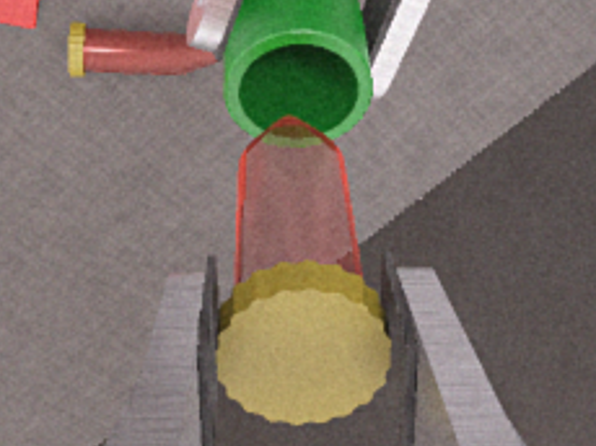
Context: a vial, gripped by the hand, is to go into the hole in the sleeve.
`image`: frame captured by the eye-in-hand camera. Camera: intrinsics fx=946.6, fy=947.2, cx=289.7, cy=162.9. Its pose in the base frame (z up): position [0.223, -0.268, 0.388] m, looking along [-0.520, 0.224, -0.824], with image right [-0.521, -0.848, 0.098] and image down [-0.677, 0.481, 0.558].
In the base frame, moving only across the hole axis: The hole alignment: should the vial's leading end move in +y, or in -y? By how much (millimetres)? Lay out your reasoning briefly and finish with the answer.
Move right ≈ 2.3 mm, along [-0.47, -0.88, 0.07]
Move away from the camera ≈ -5.5 mm, along [-0.88, 0.46, -0.15]
y: 2.3 × -0.88 + -5.5 × 0.46 = -4.6 mm
Final answer: -y, 4.6 mm
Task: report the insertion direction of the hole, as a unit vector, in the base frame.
[0.10, -0.13, -0.99]
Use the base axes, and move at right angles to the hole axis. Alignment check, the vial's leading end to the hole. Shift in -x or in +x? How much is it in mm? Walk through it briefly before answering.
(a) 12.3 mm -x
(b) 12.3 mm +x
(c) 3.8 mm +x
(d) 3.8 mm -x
Move right ≈ 2.3 mm, along [-0.47, -0.88, 0.07]
Move away from the camera ≈ -5.5 mm, along [-0.88, 0.46, -0.15]
x: 2.3 × -0.47 + -5.5 × -0.88 = 3.8 mm
Final answer: c
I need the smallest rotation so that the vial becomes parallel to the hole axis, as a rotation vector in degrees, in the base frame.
[-6, -11, 1]
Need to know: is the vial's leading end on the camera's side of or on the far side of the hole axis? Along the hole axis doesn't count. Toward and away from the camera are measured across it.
far side
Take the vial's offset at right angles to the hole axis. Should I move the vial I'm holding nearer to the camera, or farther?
I should move it nearer.
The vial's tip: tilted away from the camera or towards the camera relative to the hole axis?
away
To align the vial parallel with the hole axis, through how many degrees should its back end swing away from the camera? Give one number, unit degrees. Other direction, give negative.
12
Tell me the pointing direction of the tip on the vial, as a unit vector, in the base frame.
[-0.09, -0.02, -1.00]
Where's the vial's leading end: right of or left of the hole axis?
left
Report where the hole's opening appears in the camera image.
(298, 93)
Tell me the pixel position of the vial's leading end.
(288, 126)
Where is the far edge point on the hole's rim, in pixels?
(301, 138)
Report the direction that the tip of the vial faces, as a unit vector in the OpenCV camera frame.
[-0.03, -0.51, 0.86]
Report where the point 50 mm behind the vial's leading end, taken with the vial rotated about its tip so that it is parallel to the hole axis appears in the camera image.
(302, 341)
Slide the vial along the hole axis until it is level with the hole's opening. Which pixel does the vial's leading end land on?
(288, 116)
